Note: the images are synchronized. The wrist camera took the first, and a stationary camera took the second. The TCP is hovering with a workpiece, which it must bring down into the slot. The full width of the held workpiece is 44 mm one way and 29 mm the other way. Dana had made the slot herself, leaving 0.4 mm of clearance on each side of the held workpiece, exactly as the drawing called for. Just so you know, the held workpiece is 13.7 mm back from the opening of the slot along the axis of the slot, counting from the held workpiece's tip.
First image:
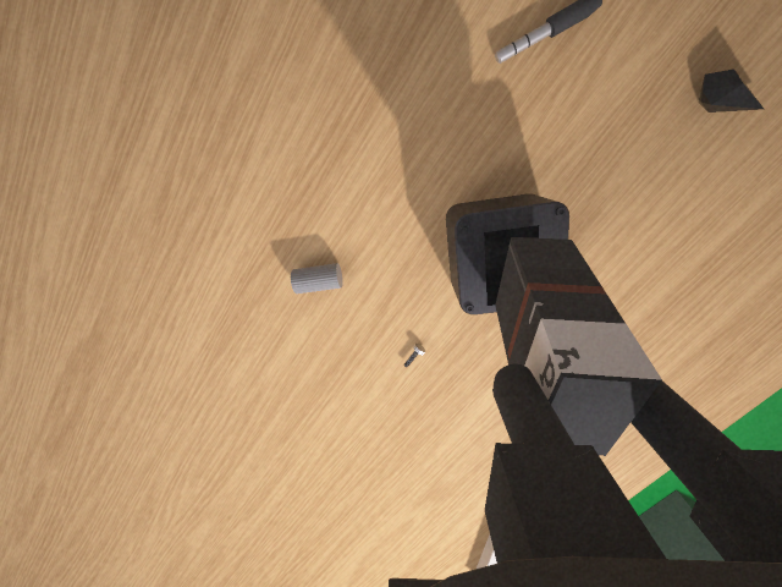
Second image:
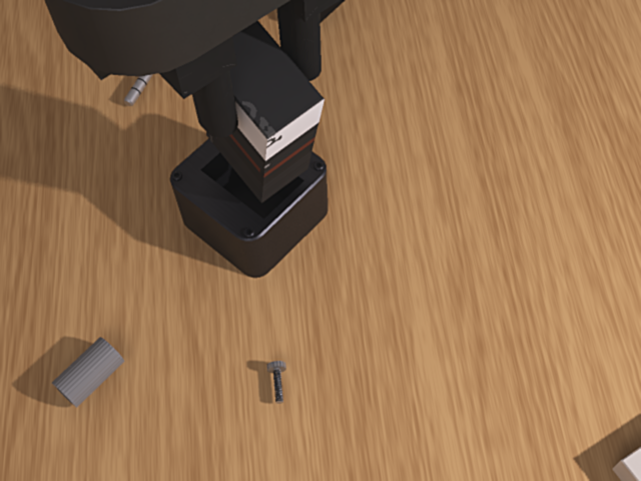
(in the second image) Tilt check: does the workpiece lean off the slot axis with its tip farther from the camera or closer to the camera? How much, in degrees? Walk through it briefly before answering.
If it were straight, the workpiece would be seen about 36° from end-on
It's seen about 20° from end-on
Its back end leans 36 - 20 = 16° closer to the camera, so its tip points farther from the camera
Final answer: farther, 16 degrees
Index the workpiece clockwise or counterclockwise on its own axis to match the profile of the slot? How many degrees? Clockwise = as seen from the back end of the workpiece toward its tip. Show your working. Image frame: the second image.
Across its tip, its midline runs from [235, 168] to [278, 137]
Matched to the slot, that would run from [238, 171] to [275, 134]
So it's rolled about 9° clockwise
Final answer: counterclockwise, 9 degrees
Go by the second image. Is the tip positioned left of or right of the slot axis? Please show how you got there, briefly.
Tip at [257, 152], slot at [252, 175]
Gap along the axis ≈ 13.7 mm
Pushed straight in, it lands at [259, 168]
Its miss has a component of 8.4 px right
Scale that way ≈ 1.97 px/mm
Offset = 8.4 / 1.97 = 4.3 mm
Final answer: right
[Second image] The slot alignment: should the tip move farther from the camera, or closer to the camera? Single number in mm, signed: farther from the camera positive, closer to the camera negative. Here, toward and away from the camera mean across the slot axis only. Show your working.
The second image: tip at [257, 152], slot at [252, 175]
The first image: tip at [530, 274], slot at [511, 267]
Let g be the gap along the axis, d the offset away from the second image's camera, and s the offset to the right in the second image
s ≈ 4.3 mm
In the second image it looks 10.5 mm out along the axis: 0.56 g + 0.83 d - 0.01 s = 10.5
In the first image it looks 4.3 mm across the axis (right is positive): 0.98 d + 0.22 s = 4.3
Solving: g = 13.8 mm, d = 3.4 mm
Final answer: -3.4
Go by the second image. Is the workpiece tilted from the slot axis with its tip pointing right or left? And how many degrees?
left, 4 degrees
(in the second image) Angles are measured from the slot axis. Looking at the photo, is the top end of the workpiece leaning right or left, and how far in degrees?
Right, 4°
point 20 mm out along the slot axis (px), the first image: [523, 279]
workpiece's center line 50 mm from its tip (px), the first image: [556, 341]
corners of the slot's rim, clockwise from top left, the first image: [484, 232], [539, 225], [537, 300], [487, 306]
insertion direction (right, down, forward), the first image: [0.02, -0.38, 0.93]
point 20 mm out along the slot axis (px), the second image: [248, 152]
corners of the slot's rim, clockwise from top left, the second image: [200, 170], [240, 133], [304, 180], [264, 219]
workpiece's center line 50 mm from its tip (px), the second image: [259, 113]
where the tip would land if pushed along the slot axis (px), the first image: [521, 266]
